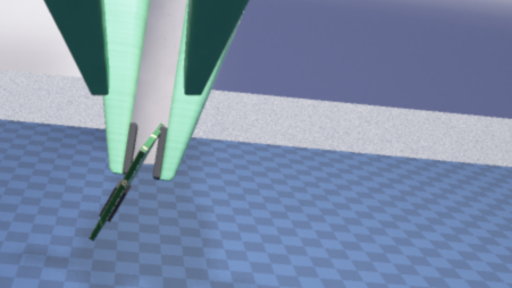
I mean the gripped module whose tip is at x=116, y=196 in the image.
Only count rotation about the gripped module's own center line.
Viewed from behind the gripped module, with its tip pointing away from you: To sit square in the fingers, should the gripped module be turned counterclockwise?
No
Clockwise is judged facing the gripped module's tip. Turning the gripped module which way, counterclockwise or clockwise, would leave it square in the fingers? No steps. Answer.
Counterclockwise
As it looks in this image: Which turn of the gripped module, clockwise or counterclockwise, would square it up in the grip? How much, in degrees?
Counterclockwise, 23°
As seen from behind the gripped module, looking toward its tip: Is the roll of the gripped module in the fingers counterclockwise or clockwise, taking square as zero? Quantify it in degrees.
Counterclockwise, 23°
